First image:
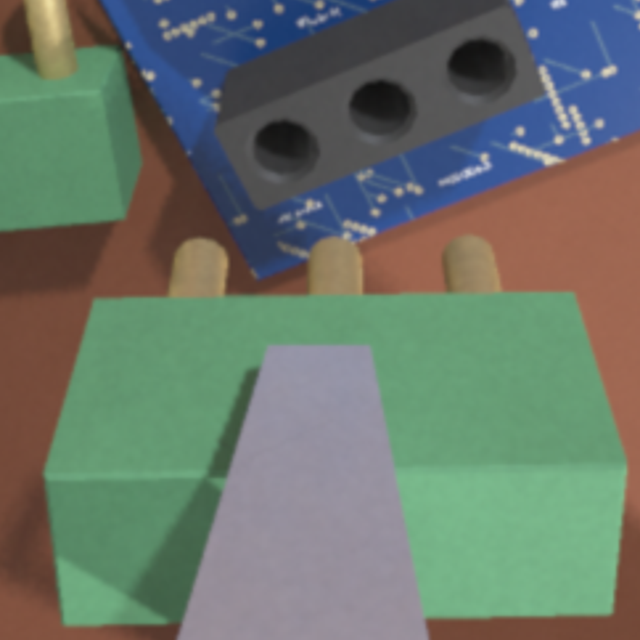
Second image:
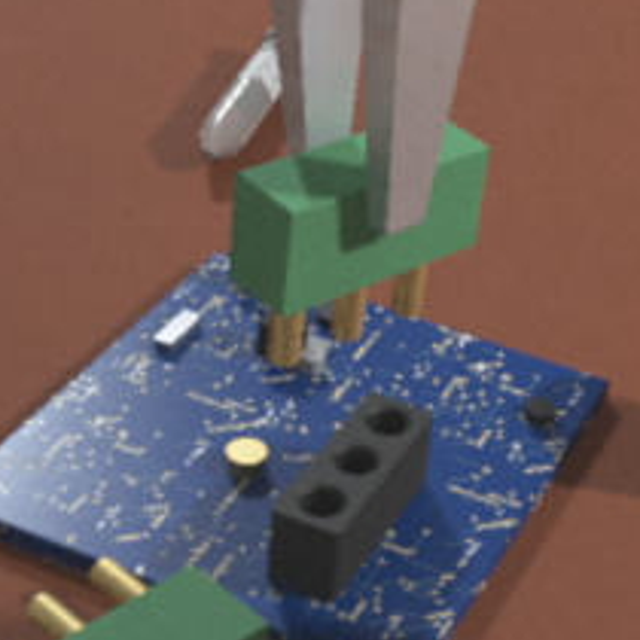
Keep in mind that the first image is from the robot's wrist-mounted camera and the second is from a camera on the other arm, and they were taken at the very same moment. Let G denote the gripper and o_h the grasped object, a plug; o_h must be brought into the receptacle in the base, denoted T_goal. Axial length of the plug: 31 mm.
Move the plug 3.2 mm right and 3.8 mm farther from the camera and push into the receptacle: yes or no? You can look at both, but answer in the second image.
No. Turn the plug 24° counterclockwise, as seen from its tail end. Then make that move, and push it straight in.
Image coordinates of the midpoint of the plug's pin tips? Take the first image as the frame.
(334, 259)
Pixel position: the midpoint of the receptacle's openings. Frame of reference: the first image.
(379, 111)
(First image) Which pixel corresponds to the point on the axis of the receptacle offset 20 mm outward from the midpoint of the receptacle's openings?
(386, 211)
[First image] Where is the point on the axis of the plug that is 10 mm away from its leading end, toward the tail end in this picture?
(335, 334)
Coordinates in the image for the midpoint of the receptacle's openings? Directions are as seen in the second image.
(355, 459)
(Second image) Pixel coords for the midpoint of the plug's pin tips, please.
(346, 333)
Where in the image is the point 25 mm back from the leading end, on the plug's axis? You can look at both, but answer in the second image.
(362, 191)
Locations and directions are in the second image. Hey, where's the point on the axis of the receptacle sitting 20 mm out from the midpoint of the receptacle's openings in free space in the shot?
(365, 356)
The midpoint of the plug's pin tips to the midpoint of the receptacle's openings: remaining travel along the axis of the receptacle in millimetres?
26.6 mm
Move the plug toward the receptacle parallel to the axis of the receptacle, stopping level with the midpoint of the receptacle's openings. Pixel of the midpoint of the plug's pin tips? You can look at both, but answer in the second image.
(334, 472)
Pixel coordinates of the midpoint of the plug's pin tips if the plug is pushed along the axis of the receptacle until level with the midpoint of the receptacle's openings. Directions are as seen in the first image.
(335, 116)
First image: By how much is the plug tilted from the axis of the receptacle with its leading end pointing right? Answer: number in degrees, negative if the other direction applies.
0
